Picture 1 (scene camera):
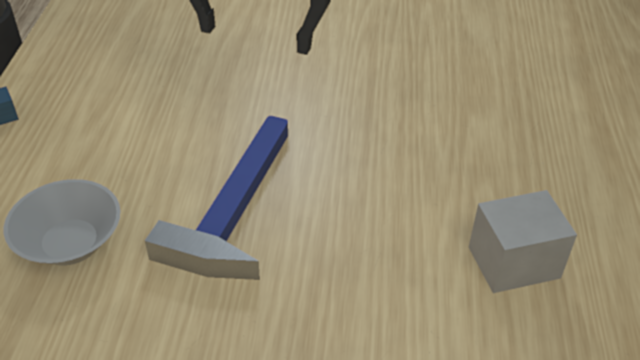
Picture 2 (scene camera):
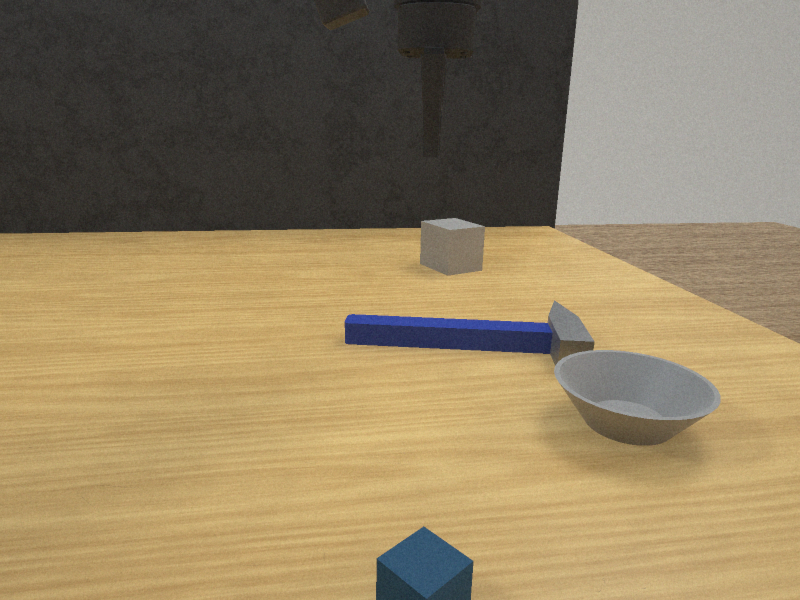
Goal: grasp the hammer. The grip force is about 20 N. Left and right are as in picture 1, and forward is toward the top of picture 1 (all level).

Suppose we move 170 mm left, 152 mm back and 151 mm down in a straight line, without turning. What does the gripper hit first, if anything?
The bowl
